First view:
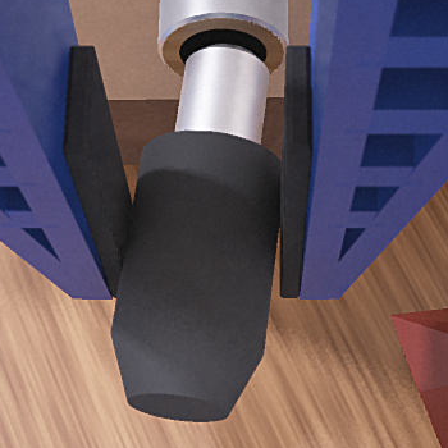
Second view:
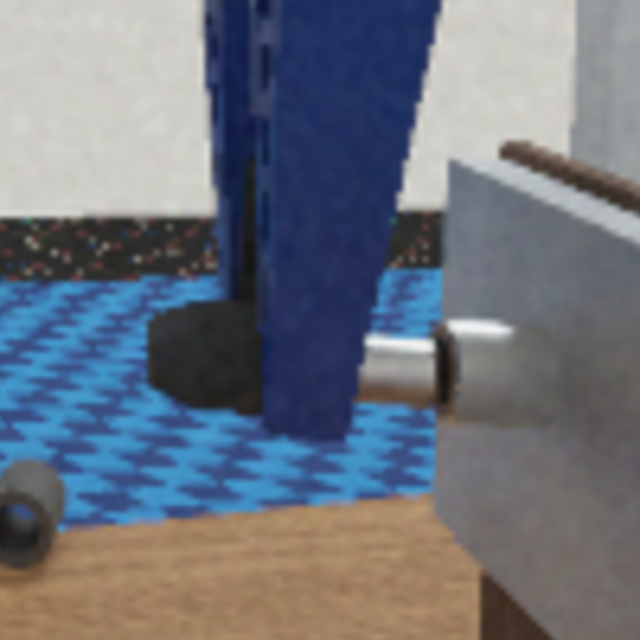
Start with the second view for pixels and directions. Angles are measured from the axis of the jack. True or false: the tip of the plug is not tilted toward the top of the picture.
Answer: True
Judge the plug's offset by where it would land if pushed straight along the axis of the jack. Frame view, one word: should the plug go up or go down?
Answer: up
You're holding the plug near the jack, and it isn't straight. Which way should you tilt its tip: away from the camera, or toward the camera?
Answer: away
